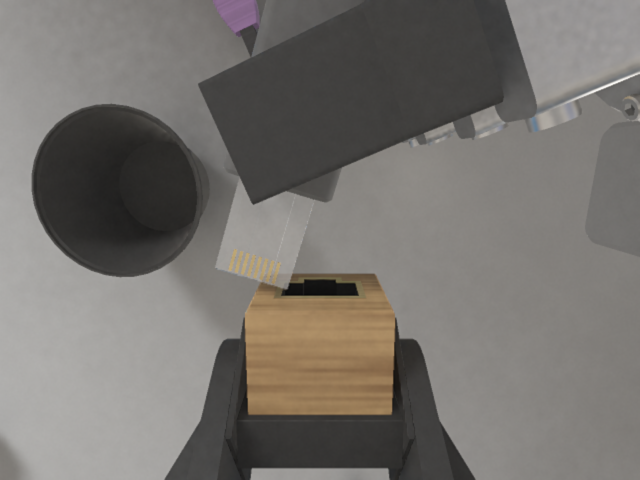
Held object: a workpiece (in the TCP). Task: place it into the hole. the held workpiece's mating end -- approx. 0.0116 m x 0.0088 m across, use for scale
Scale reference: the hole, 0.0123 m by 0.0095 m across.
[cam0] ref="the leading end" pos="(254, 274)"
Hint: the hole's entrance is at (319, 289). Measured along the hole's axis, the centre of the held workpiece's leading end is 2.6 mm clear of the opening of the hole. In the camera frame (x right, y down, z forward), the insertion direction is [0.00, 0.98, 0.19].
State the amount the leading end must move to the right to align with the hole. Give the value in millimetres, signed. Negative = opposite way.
10.7
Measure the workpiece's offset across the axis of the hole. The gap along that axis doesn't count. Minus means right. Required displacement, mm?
-10.7 mm
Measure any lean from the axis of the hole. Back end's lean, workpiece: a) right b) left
a
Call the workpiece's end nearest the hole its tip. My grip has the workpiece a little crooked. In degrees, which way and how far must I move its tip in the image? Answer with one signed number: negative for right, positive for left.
-17.1°
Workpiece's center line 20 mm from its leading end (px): (288, 154)
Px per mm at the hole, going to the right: 6.0
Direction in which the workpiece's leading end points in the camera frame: [-0.29, 0.94, 0.17]
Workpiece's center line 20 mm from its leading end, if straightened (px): (250, 148)
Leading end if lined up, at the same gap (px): (319, 274)
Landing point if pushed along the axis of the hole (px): (254, 290)
